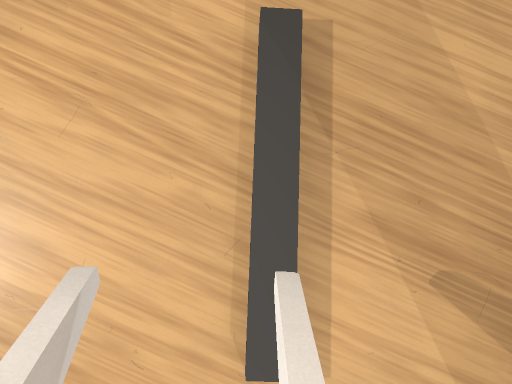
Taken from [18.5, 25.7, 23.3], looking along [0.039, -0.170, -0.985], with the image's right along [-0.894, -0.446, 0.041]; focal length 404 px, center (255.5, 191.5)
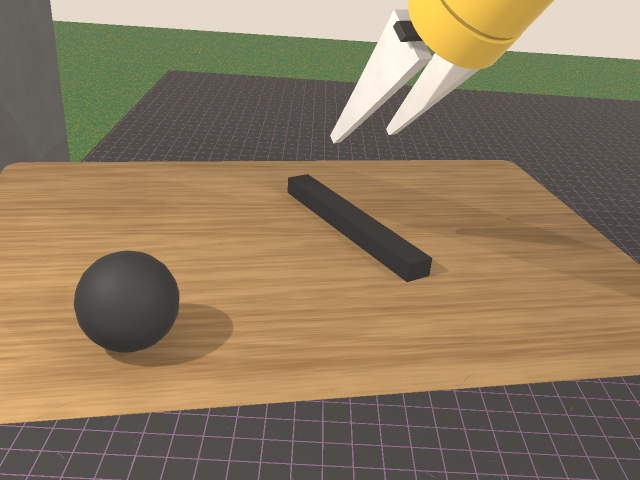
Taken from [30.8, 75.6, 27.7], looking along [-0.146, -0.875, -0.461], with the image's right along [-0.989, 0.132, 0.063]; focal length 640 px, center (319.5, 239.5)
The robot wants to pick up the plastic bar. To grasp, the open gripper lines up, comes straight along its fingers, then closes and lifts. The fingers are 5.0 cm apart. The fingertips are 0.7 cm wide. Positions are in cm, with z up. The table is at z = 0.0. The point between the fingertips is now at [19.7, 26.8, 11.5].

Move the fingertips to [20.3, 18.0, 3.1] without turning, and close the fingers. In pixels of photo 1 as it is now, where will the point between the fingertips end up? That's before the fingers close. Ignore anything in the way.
[275, 114]

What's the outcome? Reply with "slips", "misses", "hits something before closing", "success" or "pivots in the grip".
misses

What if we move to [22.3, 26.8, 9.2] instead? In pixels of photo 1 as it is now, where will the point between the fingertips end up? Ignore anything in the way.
[127, 239]

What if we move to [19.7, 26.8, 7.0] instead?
[201, 272]

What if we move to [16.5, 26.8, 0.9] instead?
[265, 296]
